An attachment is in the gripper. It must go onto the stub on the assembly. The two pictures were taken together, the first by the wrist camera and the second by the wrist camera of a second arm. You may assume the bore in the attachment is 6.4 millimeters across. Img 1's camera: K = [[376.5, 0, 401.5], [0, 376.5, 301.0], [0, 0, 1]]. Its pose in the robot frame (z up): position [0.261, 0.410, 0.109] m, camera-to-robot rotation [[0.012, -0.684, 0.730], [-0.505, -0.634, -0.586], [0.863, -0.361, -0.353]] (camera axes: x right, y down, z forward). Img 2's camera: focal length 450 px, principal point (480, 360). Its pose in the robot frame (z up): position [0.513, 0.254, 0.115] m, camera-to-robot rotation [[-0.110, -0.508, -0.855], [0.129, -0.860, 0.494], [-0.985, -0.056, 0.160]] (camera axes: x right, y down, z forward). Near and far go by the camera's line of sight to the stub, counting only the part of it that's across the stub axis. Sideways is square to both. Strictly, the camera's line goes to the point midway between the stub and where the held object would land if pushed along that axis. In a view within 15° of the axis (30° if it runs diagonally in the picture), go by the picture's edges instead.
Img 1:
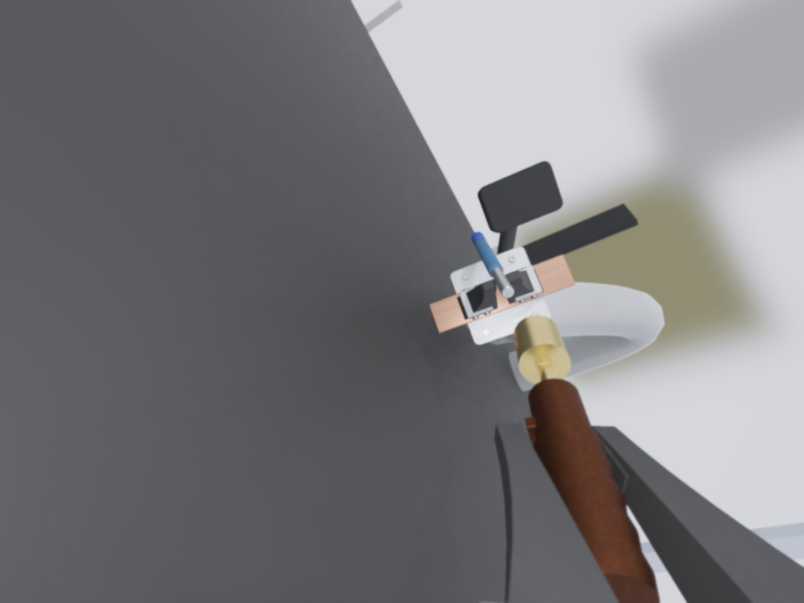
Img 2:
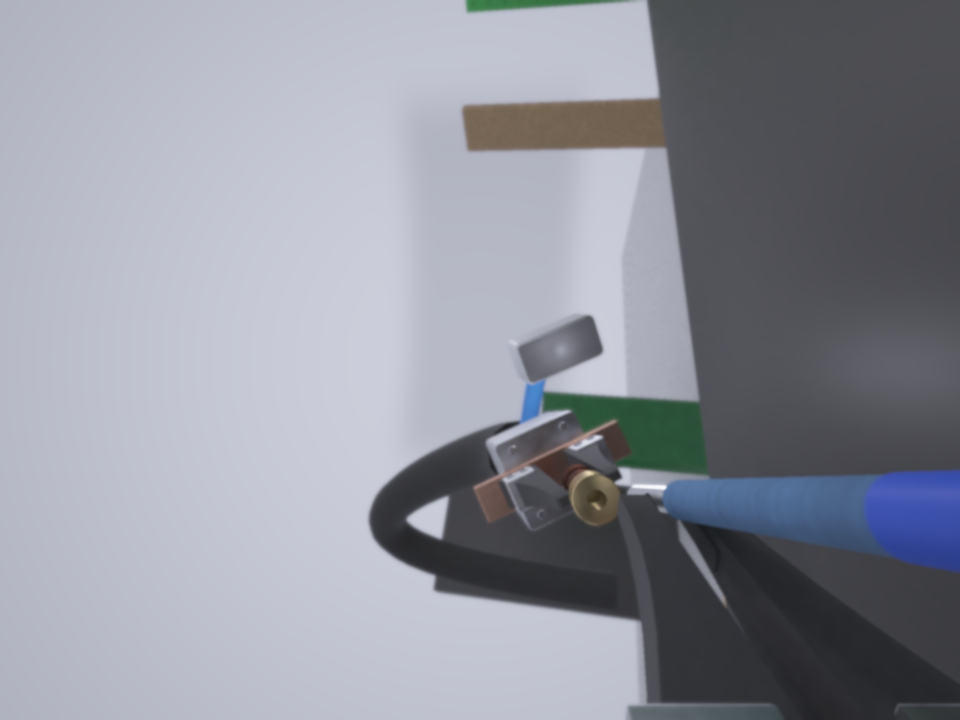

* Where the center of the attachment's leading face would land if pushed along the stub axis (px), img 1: (513, 294)

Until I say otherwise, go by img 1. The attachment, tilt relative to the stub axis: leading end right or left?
Right

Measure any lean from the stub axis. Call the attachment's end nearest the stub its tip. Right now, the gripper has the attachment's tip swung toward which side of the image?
Right

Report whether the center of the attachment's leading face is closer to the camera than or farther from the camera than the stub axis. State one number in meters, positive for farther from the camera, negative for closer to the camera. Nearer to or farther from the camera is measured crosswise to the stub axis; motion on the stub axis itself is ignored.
0.002

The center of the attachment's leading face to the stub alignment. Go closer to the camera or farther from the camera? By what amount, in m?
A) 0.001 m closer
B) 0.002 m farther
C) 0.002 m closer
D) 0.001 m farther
C
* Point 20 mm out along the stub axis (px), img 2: (615, 495)
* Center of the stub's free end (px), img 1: (507, 292)
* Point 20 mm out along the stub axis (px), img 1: (519, 313)
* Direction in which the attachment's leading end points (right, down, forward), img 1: [0.18, -0.43, 0.89]
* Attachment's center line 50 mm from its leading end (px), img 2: (584, 486)
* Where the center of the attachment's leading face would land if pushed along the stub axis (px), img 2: (630, 503)
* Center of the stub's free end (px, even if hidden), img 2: (637, 496)
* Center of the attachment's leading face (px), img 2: (596, 499)
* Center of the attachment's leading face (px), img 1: (535, 333)
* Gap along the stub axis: 0.035 m

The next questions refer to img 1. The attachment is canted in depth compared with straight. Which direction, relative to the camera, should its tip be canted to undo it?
Toward the camera

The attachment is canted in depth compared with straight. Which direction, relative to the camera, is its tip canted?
Away from the camera

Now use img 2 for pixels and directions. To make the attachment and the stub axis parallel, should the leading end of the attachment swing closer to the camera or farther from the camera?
Farther

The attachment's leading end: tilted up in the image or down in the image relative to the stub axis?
Down

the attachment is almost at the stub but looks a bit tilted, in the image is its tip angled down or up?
its tip is angled down.
